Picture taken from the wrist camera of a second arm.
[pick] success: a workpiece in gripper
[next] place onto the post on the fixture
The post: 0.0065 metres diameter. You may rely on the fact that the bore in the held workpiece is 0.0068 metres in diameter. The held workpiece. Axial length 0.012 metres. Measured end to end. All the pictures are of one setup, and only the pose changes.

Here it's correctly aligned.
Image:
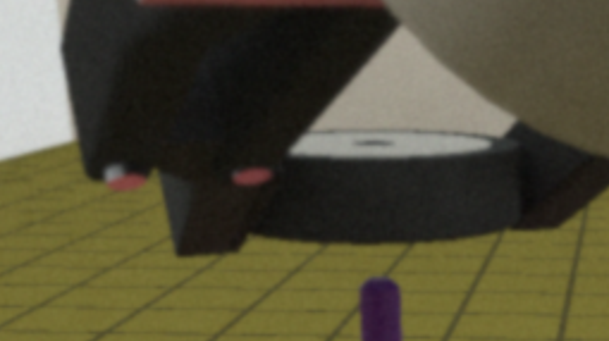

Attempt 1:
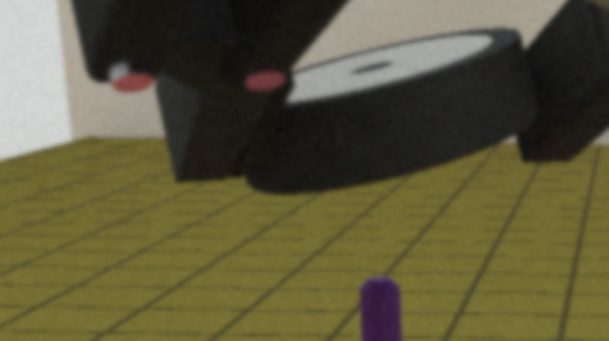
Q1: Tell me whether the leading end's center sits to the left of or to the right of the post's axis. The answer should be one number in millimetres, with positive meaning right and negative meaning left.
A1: 3.1

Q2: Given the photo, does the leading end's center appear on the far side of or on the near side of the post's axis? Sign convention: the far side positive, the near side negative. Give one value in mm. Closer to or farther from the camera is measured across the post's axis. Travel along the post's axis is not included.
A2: -6.8

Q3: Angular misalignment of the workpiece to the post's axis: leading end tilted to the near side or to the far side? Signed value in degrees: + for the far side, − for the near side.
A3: 5

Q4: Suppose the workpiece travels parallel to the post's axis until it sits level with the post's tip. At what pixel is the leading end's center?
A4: (399, 286)

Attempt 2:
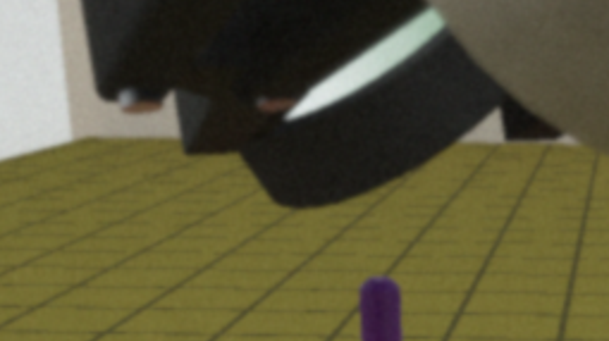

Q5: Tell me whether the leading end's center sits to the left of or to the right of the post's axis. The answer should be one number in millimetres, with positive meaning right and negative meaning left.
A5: 4.3

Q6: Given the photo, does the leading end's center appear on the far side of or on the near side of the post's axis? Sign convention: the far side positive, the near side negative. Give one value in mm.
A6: -11.4

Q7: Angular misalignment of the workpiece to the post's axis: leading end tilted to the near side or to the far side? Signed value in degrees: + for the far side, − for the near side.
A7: 15

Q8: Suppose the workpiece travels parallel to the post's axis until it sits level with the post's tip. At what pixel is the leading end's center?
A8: (408, 292)

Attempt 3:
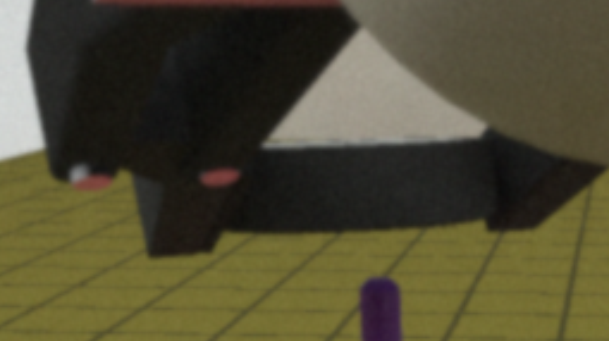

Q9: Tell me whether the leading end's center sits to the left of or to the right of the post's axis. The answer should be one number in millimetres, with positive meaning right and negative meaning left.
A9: -3.7

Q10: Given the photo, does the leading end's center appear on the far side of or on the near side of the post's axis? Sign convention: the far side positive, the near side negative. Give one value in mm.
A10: -0.5

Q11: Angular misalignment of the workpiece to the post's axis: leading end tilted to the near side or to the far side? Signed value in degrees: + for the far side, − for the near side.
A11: -4

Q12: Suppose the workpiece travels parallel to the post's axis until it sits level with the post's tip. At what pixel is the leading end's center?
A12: (355, 279)

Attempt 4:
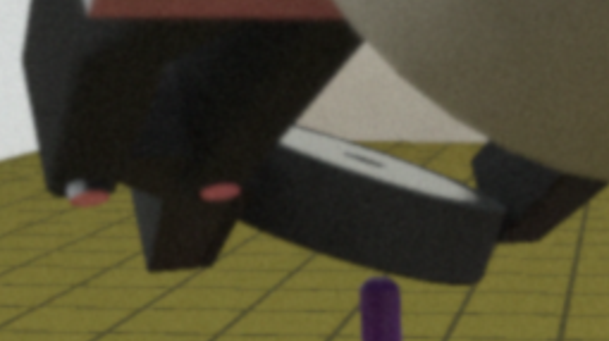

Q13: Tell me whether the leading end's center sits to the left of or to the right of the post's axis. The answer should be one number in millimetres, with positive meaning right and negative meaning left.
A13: -5.5

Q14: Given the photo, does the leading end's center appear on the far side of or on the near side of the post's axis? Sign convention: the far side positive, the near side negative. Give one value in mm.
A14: -5.6

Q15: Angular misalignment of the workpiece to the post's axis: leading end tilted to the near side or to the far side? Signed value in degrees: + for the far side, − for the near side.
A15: 0

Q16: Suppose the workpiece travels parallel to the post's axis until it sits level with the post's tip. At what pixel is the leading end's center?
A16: (344, 286)

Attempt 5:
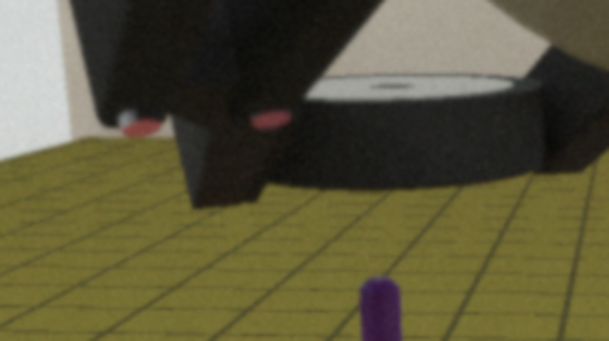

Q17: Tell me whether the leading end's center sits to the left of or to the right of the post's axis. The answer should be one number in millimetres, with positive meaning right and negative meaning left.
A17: 3.4

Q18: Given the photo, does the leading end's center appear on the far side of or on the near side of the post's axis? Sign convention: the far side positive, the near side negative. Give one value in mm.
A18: -4.9

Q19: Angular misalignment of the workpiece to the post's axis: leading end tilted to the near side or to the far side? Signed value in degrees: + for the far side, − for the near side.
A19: 1

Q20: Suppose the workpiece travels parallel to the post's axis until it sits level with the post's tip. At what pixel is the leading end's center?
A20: (401, 284)

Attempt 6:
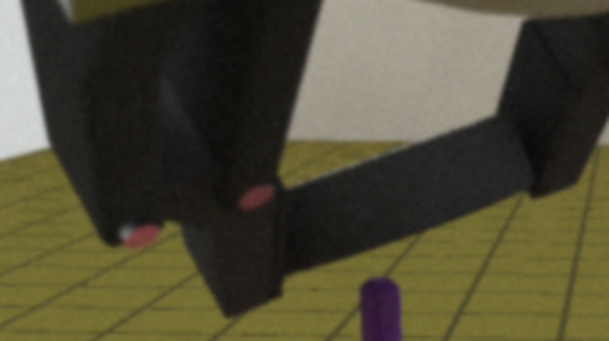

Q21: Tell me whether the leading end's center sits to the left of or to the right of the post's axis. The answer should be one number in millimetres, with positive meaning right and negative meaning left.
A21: 3.9

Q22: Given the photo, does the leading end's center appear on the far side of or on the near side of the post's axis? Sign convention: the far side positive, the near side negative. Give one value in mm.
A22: 1.9

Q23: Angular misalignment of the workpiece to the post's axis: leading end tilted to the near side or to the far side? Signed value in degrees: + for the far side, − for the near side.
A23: -6

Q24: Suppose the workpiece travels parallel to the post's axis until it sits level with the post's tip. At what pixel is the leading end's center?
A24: (404, 276)

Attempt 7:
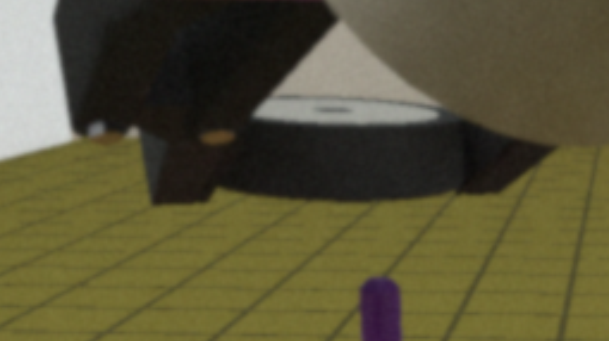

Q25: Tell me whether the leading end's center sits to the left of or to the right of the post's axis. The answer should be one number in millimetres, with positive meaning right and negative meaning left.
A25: -6.7

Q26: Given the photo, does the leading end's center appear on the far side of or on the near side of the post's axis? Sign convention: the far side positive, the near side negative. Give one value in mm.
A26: 29.3

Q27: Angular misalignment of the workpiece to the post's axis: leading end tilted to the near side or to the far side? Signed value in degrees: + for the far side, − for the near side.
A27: 2

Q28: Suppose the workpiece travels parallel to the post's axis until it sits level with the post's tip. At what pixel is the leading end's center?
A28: (337, 247)
